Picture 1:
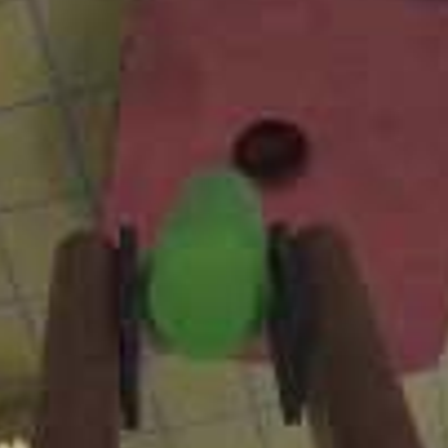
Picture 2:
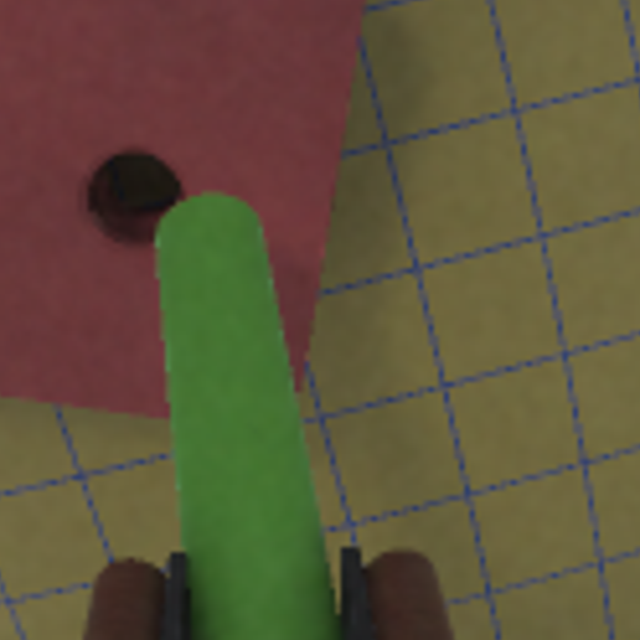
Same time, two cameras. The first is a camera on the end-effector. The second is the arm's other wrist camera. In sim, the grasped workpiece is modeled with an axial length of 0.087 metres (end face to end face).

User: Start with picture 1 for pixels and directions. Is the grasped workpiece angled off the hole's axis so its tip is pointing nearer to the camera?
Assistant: No

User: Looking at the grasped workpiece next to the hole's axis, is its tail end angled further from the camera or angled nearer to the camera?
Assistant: Nearer

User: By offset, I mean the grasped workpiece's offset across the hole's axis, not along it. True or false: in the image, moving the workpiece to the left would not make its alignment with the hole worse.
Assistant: False
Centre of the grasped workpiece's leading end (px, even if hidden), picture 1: (217, 207)
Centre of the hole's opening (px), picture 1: (271, 158)
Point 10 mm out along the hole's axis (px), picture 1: (277, 178)
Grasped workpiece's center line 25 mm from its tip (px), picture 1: (214, 225)
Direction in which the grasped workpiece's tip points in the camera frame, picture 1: [0.11, 0.04, 0.99]
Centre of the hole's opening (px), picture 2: (133, 201)
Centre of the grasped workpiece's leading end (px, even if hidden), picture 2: (208, 231)
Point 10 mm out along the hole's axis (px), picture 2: (128, 215)
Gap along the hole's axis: 22.6 mm
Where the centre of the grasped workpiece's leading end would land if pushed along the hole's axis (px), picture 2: (211, 198)
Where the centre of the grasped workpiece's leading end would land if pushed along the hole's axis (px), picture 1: (209, 160)
